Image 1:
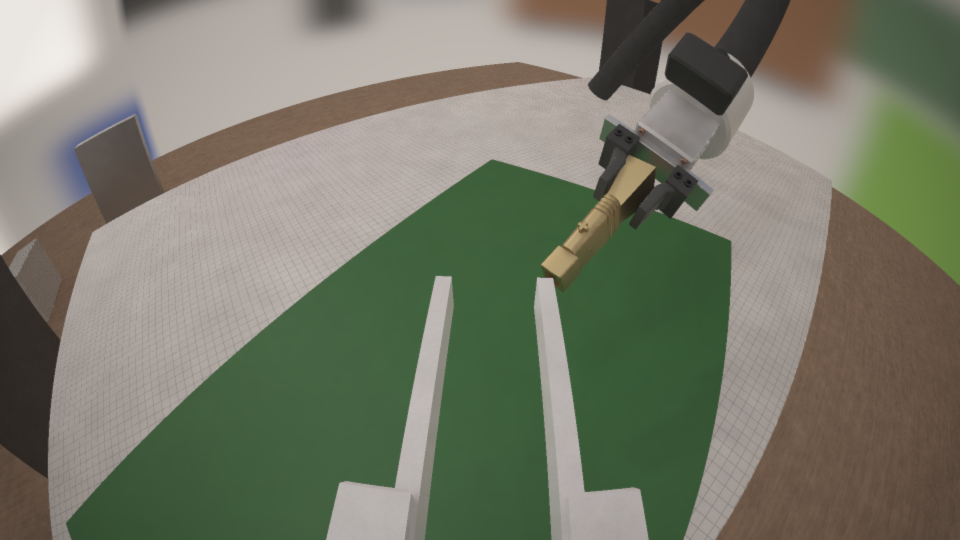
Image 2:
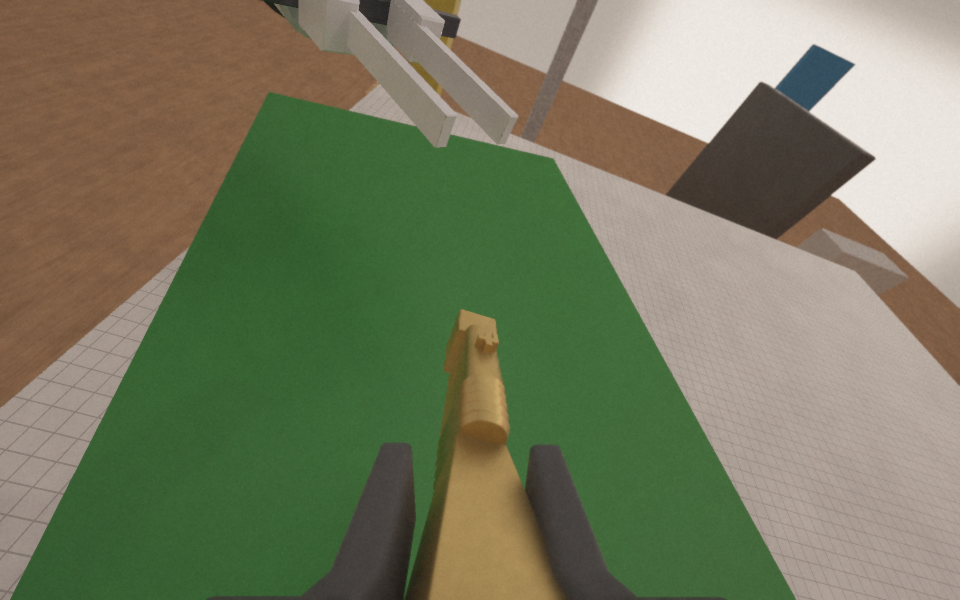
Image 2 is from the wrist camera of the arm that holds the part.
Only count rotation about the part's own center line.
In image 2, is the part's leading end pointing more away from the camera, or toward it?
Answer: Away
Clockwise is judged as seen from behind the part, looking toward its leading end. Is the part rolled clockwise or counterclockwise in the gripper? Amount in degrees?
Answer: 17° clockwise
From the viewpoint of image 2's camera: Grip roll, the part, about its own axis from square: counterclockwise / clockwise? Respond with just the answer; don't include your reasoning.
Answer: Clockwise
